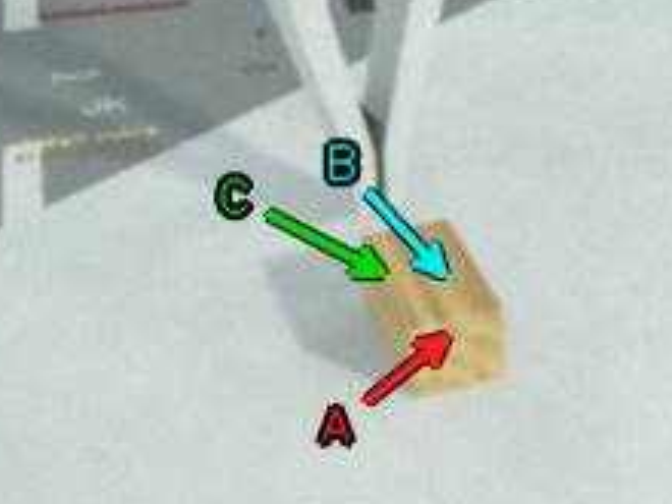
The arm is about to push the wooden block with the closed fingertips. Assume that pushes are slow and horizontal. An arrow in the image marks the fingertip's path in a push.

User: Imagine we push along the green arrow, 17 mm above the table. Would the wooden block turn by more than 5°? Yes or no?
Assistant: No
